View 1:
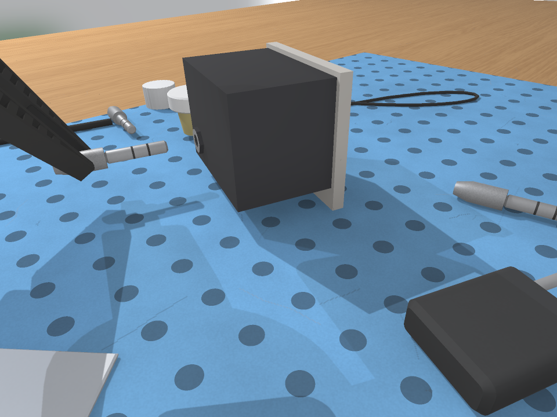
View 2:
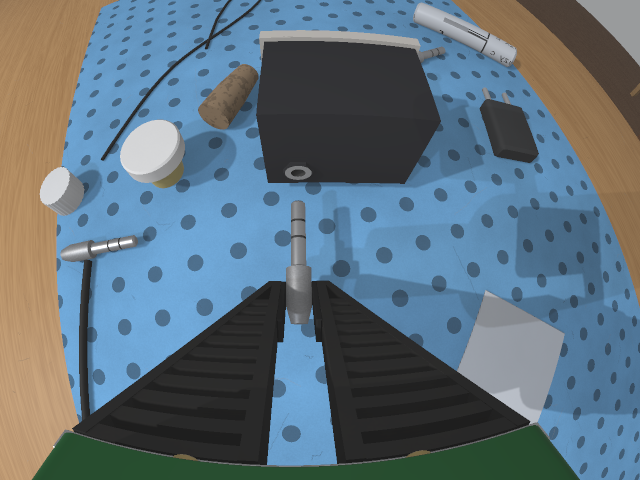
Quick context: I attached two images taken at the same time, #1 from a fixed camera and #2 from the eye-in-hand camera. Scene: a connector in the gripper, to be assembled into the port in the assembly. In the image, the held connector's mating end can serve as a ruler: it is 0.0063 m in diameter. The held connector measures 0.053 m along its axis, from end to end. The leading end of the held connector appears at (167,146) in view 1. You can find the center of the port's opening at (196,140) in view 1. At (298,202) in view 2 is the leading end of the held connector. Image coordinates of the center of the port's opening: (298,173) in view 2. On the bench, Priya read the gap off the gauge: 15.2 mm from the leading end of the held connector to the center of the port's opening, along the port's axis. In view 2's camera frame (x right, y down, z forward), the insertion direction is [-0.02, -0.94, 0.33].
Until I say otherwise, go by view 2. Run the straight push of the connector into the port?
Yes. It's lined up and straight, so guide it straight in.
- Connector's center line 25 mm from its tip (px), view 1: (116,155)
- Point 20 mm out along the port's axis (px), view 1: (157,148)
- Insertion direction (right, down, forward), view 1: [0.91, -0.24, 0.34]
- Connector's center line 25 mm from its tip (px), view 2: (298,256)
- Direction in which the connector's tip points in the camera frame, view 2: [-0.02, -0.94, 0.34]
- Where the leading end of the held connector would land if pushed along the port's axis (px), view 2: (297,173)
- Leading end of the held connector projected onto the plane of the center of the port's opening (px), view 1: (196,140)
